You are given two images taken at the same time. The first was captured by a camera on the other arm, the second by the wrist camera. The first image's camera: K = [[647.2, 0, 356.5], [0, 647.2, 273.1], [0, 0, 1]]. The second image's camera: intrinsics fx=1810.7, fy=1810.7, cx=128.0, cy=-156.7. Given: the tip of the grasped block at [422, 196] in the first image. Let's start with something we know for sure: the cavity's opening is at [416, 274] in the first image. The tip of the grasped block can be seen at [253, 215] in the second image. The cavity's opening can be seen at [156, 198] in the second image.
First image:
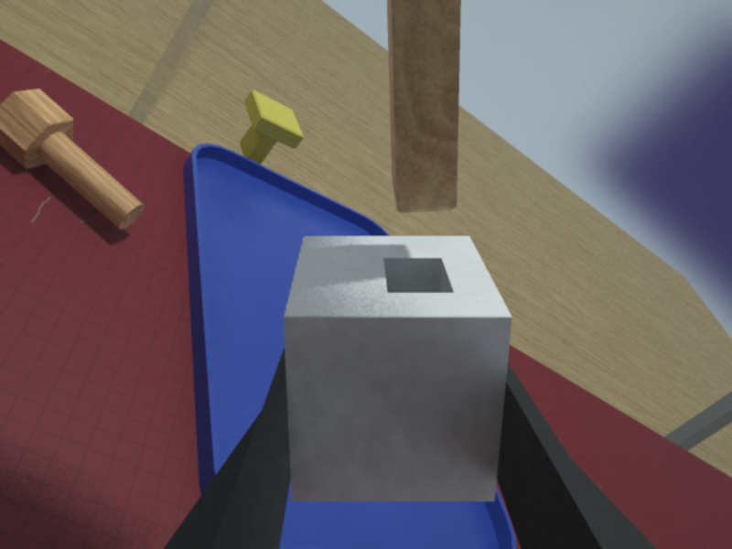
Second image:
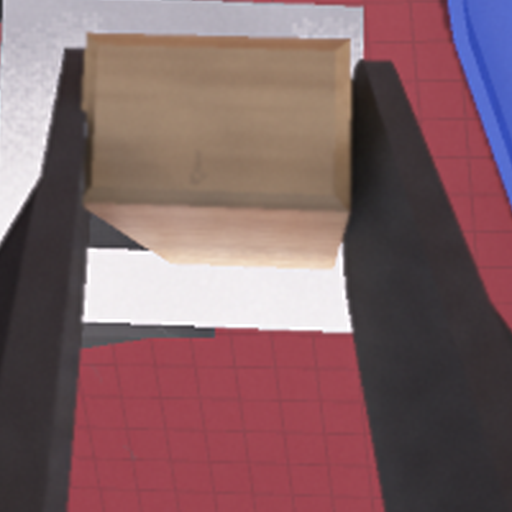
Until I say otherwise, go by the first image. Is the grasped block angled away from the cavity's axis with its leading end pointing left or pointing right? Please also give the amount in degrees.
Right, 2 degrees

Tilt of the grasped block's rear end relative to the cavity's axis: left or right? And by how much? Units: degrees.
Left, 2 degrees

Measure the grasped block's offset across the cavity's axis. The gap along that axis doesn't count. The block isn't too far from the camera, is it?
Yes, it is.

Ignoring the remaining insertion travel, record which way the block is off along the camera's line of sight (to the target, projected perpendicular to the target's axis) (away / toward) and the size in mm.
Away, 9.7 mm

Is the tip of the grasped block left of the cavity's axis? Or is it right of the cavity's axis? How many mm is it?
Right, 0.6 mm

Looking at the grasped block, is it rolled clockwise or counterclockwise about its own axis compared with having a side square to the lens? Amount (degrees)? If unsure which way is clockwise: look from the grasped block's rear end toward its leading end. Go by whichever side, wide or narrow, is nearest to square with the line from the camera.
Counterclockwise, 5 degrees

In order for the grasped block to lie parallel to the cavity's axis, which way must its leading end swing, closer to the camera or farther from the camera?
Closer

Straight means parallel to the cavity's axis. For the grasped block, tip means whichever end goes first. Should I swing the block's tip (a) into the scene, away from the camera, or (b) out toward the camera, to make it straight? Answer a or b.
b

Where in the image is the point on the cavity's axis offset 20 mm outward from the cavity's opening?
[420, 164]

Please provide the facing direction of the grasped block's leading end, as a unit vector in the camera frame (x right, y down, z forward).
[0.05, 0.88, 0.47]

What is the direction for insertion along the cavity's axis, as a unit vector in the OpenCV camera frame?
[0.00, 0.93, 0.36]

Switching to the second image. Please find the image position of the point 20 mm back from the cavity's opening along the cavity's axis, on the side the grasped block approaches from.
[163, 193]

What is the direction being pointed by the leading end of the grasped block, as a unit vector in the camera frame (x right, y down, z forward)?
[0.10, 0.27, 0.96]

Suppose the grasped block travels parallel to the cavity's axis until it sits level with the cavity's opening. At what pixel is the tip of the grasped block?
[243, 216]

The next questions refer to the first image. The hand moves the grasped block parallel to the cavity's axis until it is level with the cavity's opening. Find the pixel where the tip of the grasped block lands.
[420, 256]
